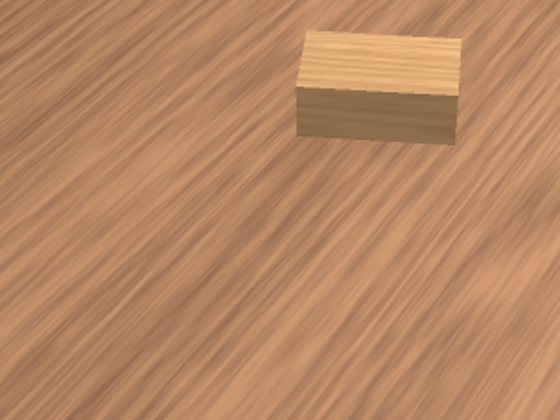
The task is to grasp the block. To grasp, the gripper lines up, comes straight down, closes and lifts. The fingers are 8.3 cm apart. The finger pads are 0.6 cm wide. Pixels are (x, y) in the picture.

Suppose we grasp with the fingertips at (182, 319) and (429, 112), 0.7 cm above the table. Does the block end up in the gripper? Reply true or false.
false
